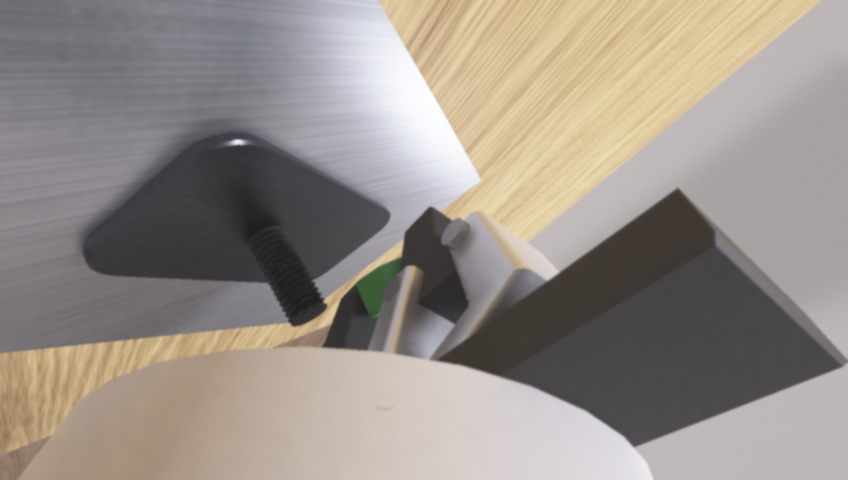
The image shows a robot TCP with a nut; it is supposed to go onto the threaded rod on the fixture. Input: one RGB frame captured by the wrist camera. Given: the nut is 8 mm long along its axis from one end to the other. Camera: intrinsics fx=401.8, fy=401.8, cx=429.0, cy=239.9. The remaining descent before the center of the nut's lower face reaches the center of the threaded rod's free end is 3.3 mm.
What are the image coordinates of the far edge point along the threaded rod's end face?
(314, 319)

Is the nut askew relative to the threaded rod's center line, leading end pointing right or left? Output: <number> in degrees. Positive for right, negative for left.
7

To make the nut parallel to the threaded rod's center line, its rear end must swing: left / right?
Right

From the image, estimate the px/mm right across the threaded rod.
4.3

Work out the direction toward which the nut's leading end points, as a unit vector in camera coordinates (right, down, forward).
[-0.43, -0.89, 0.16]

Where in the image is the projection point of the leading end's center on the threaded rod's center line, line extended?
(316, 327)

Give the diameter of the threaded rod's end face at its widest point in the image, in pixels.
42 px

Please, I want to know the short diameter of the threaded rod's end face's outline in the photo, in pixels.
10 px

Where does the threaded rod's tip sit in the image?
(310, 316)

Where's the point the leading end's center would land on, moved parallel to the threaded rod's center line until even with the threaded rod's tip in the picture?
(385, 253)

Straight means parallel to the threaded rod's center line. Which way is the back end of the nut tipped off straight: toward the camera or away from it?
The back end is tipped away from the camera.

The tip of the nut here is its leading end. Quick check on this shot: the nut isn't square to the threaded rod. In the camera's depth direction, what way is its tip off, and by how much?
Toward the camera, 8°

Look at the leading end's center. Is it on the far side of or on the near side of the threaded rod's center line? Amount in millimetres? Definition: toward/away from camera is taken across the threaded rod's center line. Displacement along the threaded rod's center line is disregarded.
Near side, 12.4 mm

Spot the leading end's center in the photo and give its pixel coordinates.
(393, 265)
